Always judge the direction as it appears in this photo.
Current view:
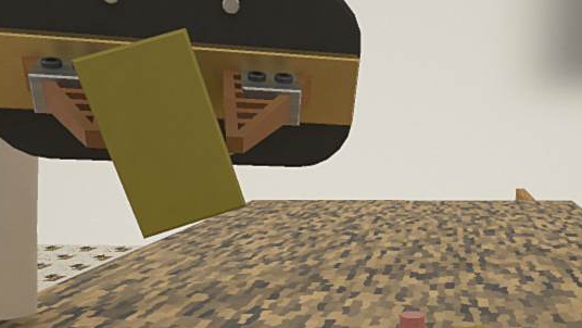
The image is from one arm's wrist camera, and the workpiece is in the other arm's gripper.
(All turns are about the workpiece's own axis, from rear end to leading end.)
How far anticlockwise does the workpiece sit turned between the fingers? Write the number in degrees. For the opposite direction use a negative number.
+19
